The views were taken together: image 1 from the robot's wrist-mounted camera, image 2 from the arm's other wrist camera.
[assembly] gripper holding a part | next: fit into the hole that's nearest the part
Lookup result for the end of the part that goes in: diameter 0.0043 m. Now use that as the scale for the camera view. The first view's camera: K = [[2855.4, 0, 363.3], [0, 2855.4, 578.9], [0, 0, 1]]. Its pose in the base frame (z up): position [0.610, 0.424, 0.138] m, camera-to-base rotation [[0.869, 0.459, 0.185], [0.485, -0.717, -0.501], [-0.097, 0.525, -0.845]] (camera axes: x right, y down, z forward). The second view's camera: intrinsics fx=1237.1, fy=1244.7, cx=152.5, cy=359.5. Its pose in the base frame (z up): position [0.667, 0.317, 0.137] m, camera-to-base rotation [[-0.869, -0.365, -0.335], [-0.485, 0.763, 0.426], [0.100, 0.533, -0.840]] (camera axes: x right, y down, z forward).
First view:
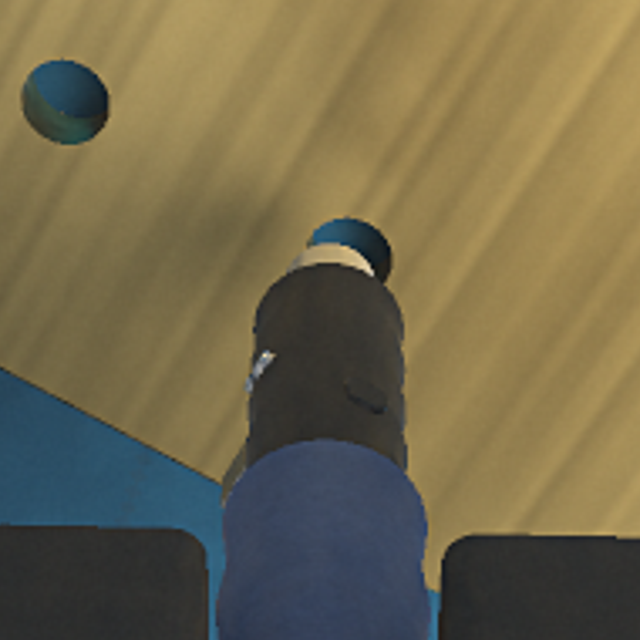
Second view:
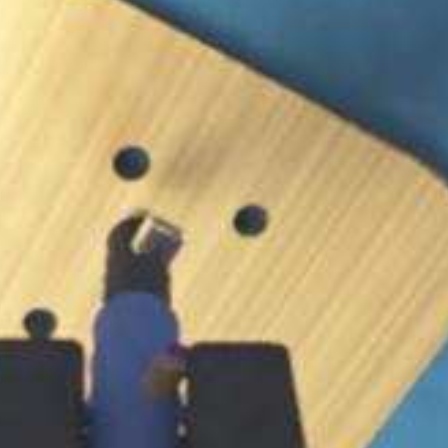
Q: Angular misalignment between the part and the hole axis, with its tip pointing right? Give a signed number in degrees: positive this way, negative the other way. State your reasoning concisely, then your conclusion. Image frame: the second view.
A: Tip at [138, 224]
30 mm back along its center line: [135, 372]
If it were straight, that would be at [168, 372]
The difference has a component of 32.2 px left
At about 11.12 px/mm, that's 32.2 / 11.12 = 2.9 mm
Its tail end leans asin(2.9 / 30) = 6° that way, so its tip points right
Answer: 6
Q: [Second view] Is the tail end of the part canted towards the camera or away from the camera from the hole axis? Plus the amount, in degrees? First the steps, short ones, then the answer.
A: Tip at [138, 224]
30 mm back along its center line: [135, 372]
If it were straight, that would be at [168, 372]
The difference has a component of 6.3 px towards the camera
At about 9.34 px/mm, that's 6.3 / 9.34 = 0.7 mm
Its tail end leans asin(0.7 / 30) = 1° that way, so its tip points away from the camera
Answer: 1 degree towards
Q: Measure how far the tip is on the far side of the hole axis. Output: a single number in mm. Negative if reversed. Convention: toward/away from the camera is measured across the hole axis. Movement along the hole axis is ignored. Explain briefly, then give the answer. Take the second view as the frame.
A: The second view: tip at [138, 224], hole at [131, 163]
The first view: tip at [329, 282], hole at [348, 258]
Let g be the gap along the axis, d the offset away from the second view's camera, and s the offset to the right in the second view
s ≈ -0.6 mm
In the second view it looks 6.6 mm out along the axis: 0.4 g + 0.91 d = 6.6
In the first view it looks 1.3 mm out along the axis: 0.44 g - 0.83 d + 0.35 s = 1.3
Solving: g = 9.4 mm, d = 3.1 mm
Answer: 3.1
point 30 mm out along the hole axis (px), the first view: [276, 562]
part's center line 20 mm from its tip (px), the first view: [325, 493]
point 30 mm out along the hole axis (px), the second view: [158, 291]
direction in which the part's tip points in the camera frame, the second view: [0.00, -0.53, 0.85]
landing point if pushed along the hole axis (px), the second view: [131, 189]
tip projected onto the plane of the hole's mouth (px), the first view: [349, 202]
